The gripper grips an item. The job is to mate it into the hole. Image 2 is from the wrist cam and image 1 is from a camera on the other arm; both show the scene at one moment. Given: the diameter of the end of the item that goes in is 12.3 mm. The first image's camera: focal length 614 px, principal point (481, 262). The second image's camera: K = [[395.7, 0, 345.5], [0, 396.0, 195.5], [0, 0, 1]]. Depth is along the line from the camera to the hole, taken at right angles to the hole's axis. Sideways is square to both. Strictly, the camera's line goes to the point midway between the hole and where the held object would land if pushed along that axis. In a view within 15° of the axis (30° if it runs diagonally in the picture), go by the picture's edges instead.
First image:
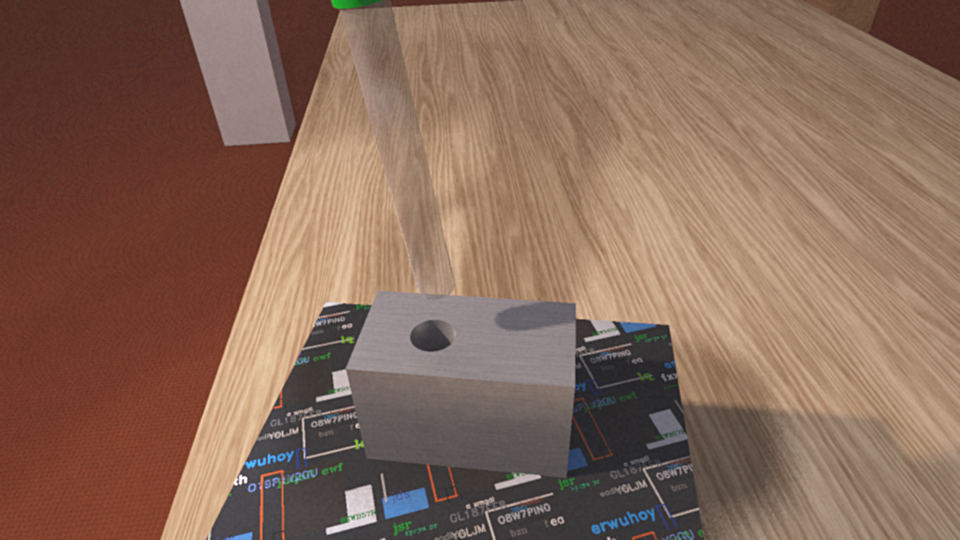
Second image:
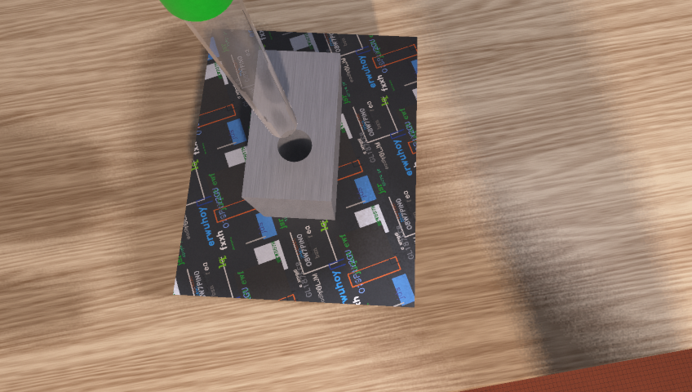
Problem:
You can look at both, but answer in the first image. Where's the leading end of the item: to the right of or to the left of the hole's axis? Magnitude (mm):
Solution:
Right, 2.9 mm

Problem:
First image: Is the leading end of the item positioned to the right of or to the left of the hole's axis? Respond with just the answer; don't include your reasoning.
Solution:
Right

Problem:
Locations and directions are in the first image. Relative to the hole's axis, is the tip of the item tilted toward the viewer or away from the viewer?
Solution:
Toward

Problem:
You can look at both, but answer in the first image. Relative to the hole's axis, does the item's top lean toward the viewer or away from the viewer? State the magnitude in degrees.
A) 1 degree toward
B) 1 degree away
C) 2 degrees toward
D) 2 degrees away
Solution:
D

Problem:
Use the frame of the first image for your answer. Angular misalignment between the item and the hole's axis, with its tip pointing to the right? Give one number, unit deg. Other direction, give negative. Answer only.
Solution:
7

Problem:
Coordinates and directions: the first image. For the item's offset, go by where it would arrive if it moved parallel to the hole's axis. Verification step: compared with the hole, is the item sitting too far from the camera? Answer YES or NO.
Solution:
YES

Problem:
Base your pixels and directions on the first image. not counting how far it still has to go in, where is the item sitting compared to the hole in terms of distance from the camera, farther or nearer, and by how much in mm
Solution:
farther, 2.0 mm

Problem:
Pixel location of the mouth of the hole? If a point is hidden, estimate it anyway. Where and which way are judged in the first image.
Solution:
(432, 335)

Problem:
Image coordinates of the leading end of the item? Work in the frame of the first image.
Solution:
(437, 288)

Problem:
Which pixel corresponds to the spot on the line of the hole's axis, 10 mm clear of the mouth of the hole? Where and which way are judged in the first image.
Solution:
(430, 313)

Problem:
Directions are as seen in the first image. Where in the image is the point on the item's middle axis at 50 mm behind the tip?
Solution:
(401, 148)

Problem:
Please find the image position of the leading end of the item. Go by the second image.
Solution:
(282, 123)

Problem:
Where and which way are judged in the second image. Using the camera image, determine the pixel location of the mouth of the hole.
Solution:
(294, 145)

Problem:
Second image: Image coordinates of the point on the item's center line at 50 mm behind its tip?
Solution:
(251, 72)

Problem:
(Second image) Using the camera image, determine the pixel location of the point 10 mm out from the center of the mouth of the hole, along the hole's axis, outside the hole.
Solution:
(291, 137)

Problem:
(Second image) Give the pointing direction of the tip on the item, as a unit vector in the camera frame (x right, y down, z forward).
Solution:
[0.01, 0.11, 0.99]

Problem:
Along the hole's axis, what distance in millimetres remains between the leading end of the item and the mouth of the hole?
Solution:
18.5 mm

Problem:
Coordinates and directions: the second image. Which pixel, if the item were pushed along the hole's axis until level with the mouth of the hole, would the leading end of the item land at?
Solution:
(289, 140)

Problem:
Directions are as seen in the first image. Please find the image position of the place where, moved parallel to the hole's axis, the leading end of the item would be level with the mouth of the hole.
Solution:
(441, 330)
